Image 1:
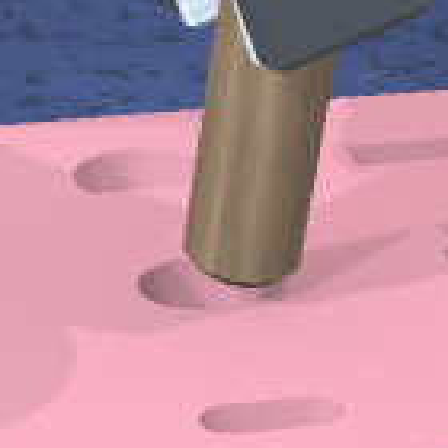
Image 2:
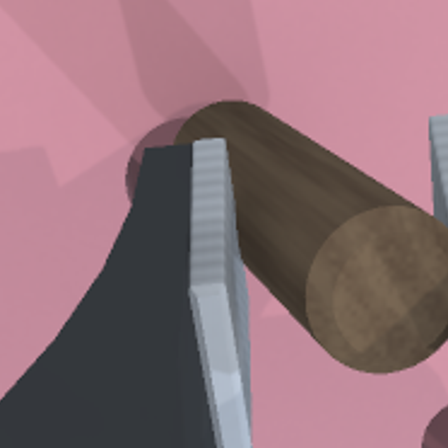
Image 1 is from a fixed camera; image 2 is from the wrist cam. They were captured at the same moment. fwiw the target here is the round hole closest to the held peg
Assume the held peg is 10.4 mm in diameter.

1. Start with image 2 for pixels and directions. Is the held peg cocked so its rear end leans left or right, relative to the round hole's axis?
right
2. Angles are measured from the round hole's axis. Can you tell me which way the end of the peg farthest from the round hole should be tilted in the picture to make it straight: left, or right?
Left
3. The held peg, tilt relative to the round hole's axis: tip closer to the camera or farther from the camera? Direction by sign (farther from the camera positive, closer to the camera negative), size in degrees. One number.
6
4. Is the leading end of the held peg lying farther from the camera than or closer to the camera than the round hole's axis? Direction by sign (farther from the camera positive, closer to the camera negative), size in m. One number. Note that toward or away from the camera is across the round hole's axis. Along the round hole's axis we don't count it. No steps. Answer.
-0.002
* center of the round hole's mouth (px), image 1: [201, 283]
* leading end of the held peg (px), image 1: [239, 264]
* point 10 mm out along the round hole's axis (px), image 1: [198, 177]
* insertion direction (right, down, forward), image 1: [-0.02, 0.86, 0.50]
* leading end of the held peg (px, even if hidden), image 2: [227, 157]
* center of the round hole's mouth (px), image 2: [191, 179]
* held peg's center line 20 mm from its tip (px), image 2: [288, 208]
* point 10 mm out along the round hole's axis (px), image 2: [198, 220]
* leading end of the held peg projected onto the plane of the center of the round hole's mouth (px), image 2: [224, 147]
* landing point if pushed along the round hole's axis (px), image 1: [240, 292]
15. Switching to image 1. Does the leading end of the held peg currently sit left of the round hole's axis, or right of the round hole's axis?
right
